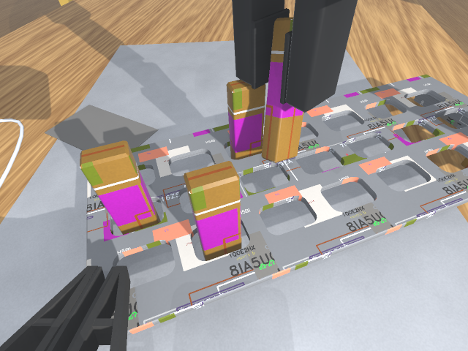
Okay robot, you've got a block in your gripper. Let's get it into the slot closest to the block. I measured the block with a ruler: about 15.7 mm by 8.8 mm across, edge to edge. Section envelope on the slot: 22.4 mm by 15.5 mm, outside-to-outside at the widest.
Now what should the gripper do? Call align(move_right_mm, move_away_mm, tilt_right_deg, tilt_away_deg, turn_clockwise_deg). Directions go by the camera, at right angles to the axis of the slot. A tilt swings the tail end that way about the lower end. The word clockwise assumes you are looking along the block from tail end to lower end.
align(-6.0, -2.5, -1, -24, 21)
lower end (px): (279, 157)
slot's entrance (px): (264, 176)
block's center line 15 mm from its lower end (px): (283, 125)
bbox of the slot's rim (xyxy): [237, 160, 293, 195]
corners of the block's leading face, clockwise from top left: (263, 158), (283, 152), (294, 157), (275, 163)
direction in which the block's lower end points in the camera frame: [-0.05, 0.91, 0.40]
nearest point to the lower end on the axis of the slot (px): (265, 160)
